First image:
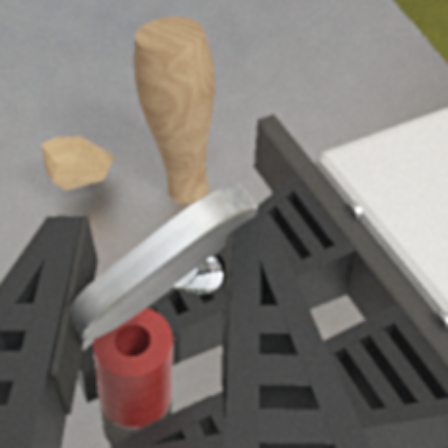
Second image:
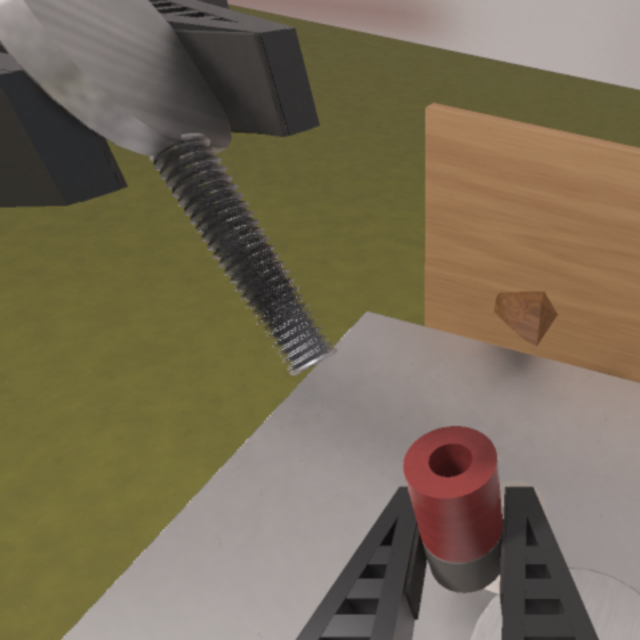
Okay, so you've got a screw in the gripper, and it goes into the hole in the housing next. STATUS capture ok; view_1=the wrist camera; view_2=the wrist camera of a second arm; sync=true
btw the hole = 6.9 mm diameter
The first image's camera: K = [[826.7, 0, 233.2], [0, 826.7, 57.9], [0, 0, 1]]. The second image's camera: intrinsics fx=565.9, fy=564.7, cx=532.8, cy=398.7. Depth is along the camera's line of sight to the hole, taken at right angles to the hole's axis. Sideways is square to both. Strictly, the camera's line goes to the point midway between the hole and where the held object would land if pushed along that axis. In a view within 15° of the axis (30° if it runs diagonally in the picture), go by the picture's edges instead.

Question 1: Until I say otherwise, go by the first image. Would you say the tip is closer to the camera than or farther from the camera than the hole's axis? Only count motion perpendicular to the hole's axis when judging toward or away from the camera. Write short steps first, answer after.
The first image: tip at [204, 274], hole at [132, 340]
The second image: tip at [315, 363], hole at [450, 459]
Let g be the gap along the axis, d the offset away from the first image's camera, and s the offset to the right in the first image
s ≈ 12.6 mm
In the first image it looks 9.0 mm out along the axis: 0.55 g + 0.84 d - 0.06 s = 9.0
In the second image it looks 13.4 mm out along the axis: 0.65 g - 0.46 d - 0.61 s = 13.4
Solving: g = 27.8 mm, d = -6.6 mm
So: closer

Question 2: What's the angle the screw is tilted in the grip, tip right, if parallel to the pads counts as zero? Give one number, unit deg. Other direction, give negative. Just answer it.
+4

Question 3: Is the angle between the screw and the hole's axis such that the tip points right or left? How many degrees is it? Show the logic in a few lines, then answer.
Tip at [204, 274]
30 mm back along its center line: [170, 263]
If it were straight, that would be at [208, 141]
The difference has a component of 41.6 px left
At about 7.45 px/mm, that's 41.6 / 7.45 = 5.6 mm
Its rear end leans asin(5.6 / 30) = 11° that way, so its tip points right
So: 11° right

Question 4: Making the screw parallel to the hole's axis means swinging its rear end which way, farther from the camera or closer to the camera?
farther
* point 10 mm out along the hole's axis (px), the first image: [131, 308]
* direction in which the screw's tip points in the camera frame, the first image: [0.11, 0.30, 0.95]
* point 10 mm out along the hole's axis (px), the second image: [442, 415]
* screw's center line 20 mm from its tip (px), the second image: [206, 192]
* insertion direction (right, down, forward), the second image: [0.01, 0.72, 0.70]
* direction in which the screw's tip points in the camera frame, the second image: [0.44, 0.85, 0.28]
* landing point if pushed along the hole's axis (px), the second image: [368, 507]
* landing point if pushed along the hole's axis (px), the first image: [201, 369]

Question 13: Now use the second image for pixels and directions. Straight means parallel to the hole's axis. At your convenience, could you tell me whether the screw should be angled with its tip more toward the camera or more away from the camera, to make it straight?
Away
